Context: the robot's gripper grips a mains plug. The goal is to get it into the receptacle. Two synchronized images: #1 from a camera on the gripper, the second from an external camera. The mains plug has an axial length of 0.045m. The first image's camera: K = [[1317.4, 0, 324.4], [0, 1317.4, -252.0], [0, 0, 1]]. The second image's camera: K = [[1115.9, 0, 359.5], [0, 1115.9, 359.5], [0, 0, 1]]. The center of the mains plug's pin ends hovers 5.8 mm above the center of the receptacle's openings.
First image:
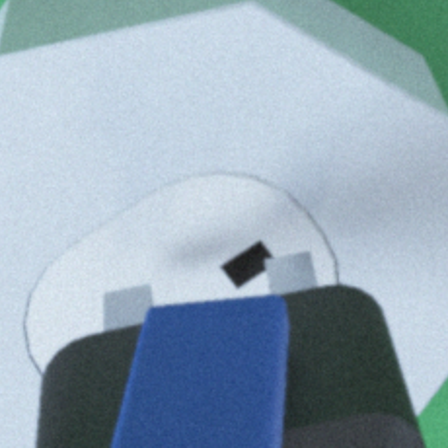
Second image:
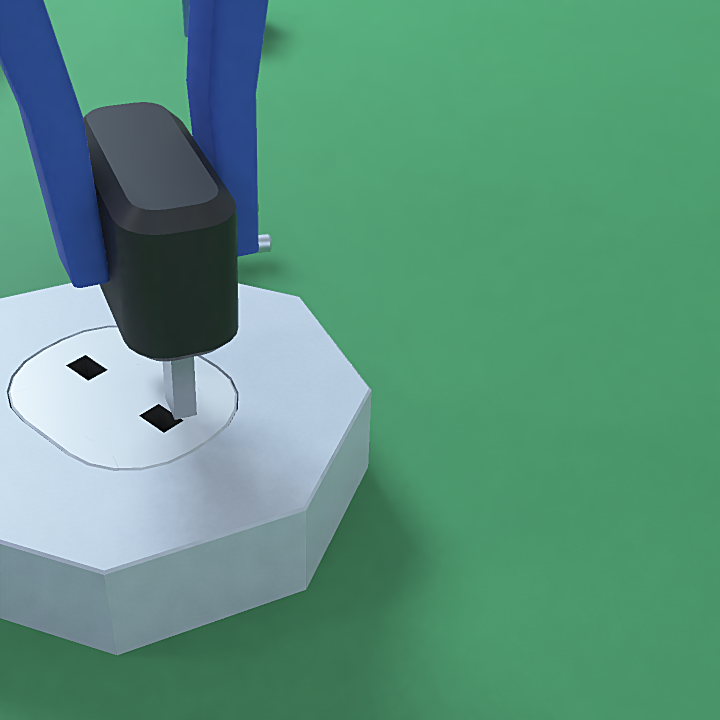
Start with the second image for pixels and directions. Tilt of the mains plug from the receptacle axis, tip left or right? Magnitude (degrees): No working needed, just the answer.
Left, 1°
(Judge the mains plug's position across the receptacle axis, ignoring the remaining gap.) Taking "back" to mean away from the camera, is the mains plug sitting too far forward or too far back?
too far forward
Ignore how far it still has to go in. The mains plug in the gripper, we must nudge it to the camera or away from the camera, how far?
Away from the camera, 3 mm.
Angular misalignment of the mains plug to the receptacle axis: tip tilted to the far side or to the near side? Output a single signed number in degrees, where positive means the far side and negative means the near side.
0
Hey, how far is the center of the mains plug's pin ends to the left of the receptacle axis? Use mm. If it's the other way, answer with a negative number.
-8
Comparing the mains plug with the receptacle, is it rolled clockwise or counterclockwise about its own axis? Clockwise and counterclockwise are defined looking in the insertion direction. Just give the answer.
Clockwise
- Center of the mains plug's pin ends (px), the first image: [209, 282]
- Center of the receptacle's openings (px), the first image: [184, 307]
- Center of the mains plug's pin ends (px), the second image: [164, 372]
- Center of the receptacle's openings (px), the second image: [123, 392]
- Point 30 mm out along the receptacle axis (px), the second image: [105, 256]
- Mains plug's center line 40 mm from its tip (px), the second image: [150, 179]
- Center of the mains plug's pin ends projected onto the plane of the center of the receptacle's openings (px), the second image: [166, 397]
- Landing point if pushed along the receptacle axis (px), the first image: [207, 256]
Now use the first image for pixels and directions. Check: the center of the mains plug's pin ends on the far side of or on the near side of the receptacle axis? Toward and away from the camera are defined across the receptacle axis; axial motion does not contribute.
Near side
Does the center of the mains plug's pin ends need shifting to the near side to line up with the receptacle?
No
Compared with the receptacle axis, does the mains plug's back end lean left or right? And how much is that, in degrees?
Right, 1°
